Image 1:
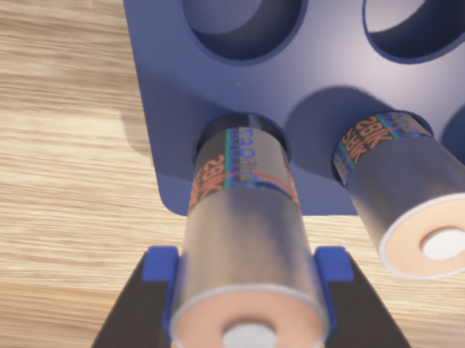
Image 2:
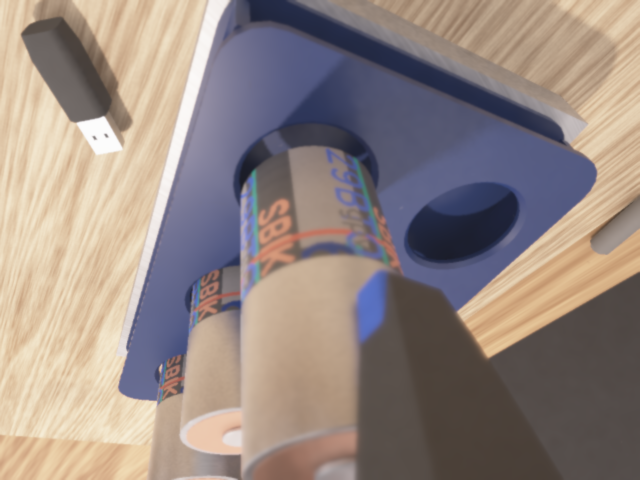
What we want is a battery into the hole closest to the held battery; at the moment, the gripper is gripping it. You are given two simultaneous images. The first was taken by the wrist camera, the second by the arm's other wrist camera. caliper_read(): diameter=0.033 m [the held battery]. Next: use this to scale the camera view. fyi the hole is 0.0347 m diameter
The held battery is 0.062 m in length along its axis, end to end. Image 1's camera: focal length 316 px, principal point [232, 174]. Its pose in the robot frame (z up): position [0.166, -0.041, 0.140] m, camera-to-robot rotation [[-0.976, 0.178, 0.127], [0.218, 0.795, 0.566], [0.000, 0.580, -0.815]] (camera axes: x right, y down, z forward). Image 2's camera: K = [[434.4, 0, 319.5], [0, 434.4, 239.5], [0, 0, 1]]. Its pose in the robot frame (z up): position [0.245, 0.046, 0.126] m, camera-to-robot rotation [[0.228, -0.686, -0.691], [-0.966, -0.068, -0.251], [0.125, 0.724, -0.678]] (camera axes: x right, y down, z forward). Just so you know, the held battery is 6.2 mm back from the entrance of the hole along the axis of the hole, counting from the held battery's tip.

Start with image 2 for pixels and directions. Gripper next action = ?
It's lined up and straight, so push it straight in.
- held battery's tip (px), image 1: [241, 167]
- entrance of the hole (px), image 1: [241, 157]
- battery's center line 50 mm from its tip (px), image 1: [247, 287]
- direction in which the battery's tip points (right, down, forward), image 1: [0.00, -0.58, 0.81]
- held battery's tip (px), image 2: [308, 201]
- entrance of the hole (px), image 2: [307, 185]
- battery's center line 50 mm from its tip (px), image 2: [340, 397]
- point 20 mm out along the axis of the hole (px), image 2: [316, 242]
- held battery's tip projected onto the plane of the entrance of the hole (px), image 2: [305, 185]
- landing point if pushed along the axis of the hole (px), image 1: [241, 158]
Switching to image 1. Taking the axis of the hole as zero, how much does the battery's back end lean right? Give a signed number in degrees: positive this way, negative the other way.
0
